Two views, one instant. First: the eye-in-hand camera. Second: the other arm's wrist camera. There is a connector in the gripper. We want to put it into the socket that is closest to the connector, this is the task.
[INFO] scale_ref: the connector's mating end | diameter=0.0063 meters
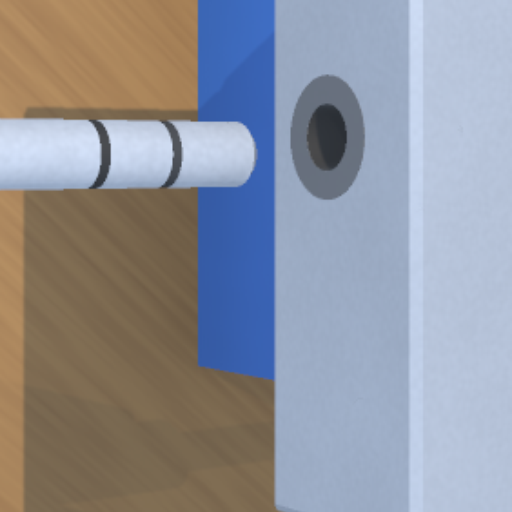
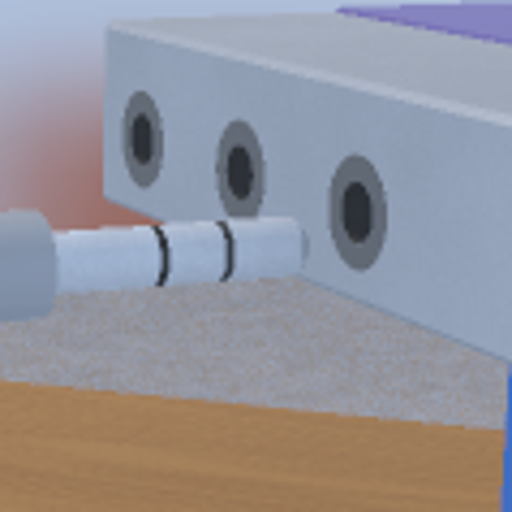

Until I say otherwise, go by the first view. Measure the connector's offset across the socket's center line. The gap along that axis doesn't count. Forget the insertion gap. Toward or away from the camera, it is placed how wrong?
Too far away from the camera
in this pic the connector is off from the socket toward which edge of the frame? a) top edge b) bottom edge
b
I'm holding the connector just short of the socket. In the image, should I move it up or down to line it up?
up
